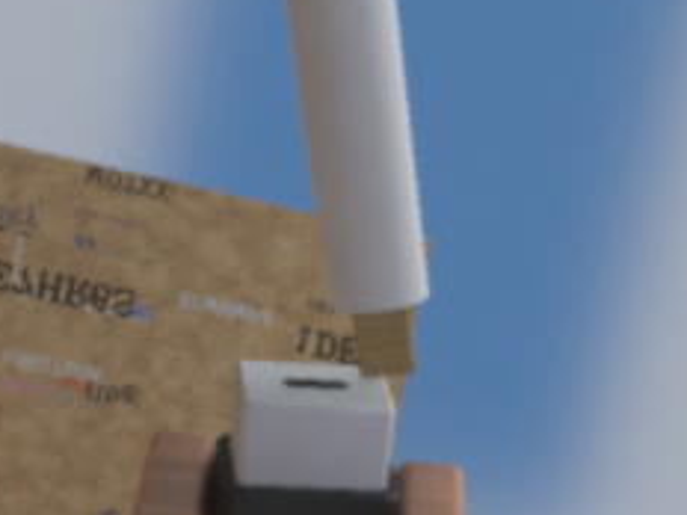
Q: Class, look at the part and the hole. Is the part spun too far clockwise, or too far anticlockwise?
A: clockwise

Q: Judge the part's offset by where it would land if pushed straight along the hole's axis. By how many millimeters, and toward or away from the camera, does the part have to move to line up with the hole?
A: 1.1 mm toward the camera.

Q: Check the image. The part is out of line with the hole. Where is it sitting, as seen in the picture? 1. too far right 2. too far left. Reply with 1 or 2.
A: 1

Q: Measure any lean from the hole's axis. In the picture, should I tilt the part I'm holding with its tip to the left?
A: Yes

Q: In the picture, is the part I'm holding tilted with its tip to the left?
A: No

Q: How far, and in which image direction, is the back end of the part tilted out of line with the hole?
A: 14° to the left
